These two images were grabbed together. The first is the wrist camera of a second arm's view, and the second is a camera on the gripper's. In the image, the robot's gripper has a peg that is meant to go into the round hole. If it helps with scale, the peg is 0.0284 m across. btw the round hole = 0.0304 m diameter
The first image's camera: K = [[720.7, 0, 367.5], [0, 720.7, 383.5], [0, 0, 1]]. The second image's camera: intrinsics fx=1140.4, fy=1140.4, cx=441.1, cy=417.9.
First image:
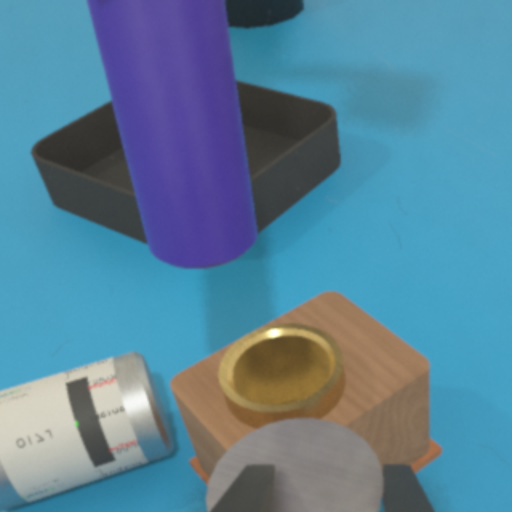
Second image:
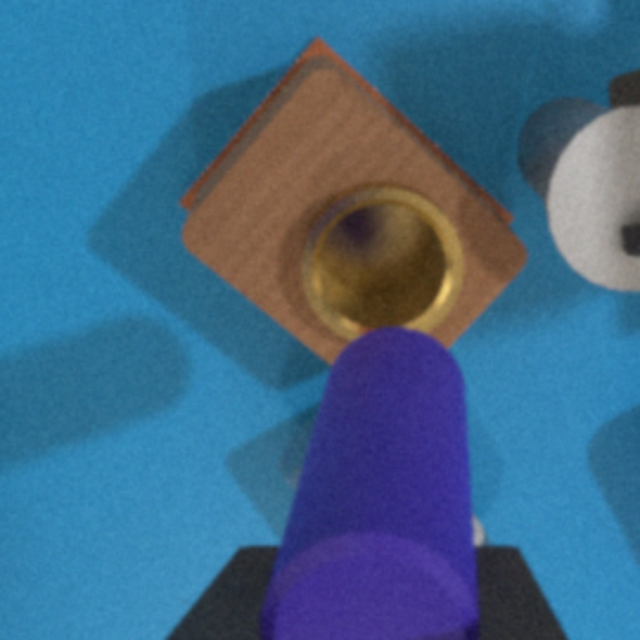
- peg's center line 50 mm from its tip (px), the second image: [385, 493]
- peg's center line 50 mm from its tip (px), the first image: [165, 44]
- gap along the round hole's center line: 43 mm
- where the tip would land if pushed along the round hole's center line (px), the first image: [236, 360]
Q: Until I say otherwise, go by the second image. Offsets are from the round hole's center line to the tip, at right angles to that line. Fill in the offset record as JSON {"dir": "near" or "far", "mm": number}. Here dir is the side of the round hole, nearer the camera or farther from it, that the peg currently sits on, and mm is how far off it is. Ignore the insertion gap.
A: {"dir": "far", "mm": 14}
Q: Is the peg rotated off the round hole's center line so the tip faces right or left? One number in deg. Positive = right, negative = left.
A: 6.6
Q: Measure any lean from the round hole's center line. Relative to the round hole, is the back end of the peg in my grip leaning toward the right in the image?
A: No
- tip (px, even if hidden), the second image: [396, 390]
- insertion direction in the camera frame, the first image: [0.06, 0.69, 0.72]
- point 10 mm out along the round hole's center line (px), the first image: [275, 341]
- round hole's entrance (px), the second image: [383, 269]
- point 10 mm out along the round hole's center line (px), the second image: [386, 280]
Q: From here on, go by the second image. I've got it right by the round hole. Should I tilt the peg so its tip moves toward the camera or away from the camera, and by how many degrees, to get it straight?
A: Tip toward the camera, 2.5°
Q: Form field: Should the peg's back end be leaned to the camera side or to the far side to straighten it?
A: The back end should be leaned 2.5° to the far side.
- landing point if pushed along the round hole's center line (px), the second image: [380, 327]
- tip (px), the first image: [204, 245]
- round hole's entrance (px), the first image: [280, 365]
